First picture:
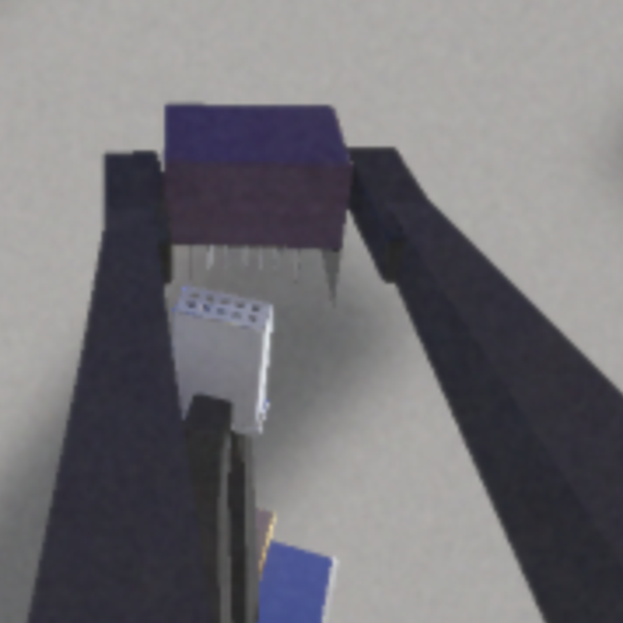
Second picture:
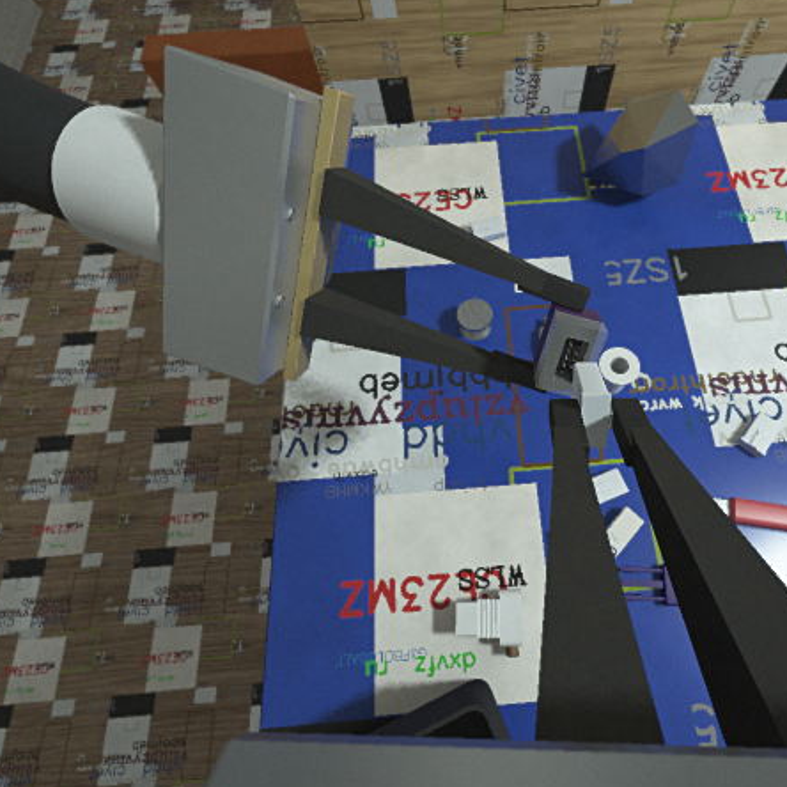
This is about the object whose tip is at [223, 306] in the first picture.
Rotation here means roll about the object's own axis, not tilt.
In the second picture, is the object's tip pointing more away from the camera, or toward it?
Away
